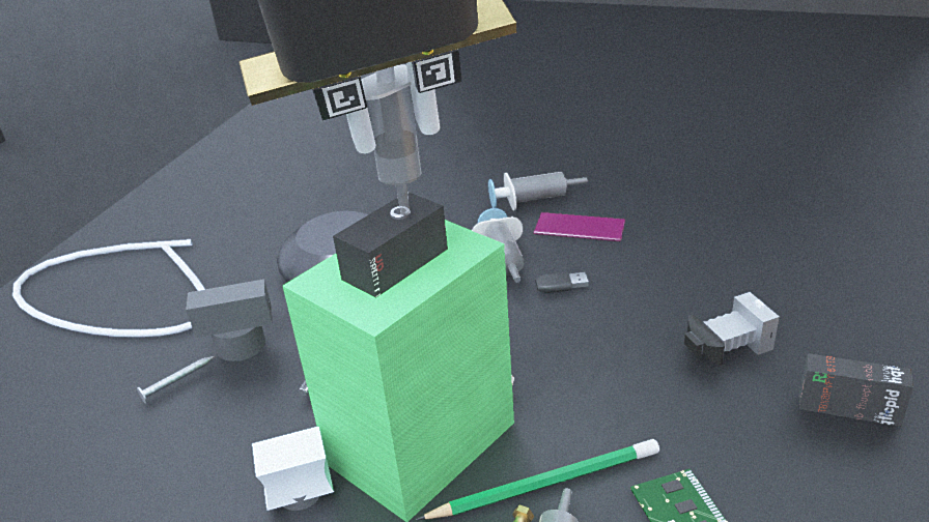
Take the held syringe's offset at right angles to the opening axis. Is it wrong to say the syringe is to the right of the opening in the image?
No

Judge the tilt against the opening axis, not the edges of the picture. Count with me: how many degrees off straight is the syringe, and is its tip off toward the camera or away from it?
2 degrees, toward the camera.

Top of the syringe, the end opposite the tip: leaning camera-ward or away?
Away

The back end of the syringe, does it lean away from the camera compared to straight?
Yes

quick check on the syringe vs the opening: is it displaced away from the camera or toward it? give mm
toward the camera, 3 mm

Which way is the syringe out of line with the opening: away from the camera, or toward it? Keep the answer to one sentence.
It is out of line toward the camera.
